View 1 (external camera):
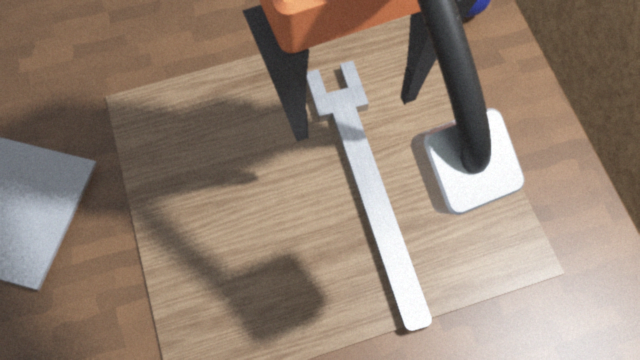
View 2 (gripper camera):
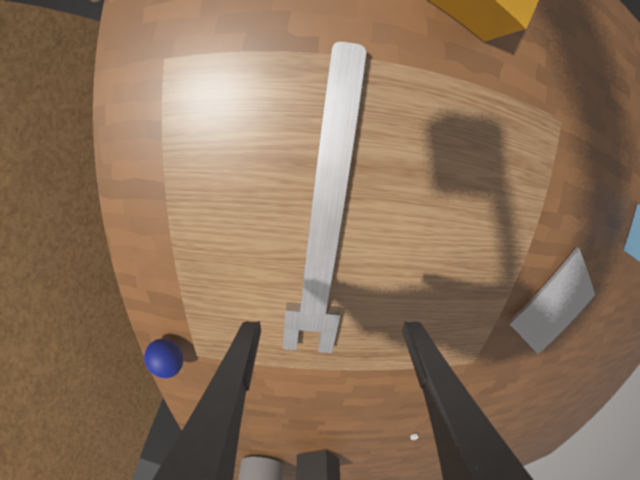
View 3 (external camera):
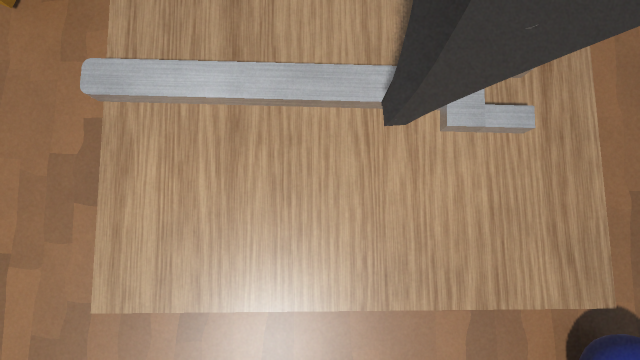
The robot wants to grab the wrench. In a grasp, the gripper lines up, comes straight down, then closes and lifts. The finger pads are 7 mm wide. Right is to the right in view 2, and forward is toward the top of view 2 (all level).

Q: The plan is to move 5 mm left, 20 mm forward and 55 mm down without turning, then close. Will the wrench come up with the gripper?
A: No
